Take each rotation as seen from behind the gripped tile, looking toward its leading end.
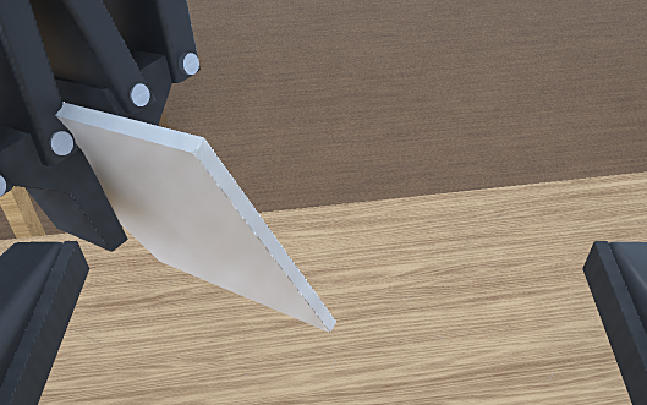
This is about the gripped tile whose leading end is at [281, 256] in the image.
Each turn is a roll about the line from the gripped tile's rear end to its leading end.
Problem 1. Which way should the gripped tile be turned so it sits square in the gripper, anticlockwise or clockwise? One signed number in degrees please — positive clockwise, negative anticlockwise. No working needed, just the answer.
-18
